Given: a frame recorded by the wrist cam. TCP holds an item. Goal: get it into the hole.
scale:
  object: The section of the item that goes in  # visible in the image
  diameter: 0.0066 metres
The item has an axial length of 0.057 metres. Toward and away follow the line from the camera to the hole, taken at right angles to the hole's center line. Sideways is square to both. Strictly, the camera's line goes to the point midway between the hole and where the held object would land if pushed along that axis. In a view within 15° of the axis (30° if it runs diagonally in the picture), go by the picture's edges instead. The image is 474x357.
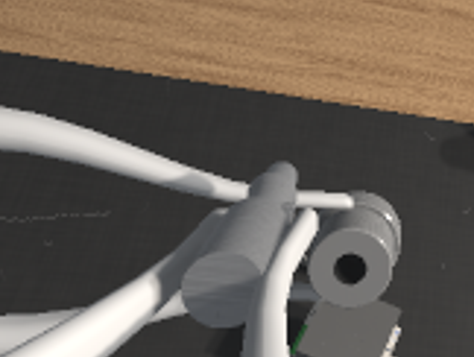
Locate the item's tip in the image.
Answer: (282, 176)

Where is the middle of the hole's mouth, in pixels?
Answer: (350, 269)

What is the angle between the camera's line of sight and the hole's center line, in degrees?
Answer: 23.0°

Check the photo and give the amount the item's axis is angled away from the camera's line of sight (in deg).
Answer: 17.6°

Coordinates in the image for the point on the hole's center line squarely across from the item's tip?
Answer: (348, 277)

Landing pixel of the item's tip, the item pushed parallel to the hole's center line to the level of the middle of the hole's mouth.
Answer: (285, 170)

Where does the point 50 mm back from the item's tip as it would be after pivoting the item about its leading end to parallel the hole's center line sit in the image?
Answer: (225, 269)

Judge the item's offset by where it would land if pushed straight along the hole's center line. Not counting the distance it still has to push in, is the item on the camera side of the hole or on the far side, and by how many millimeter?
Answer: On the camera side, 17.4 mm.

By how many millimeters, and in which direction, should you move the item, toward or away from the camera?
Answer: 17.4 mm away from the camera
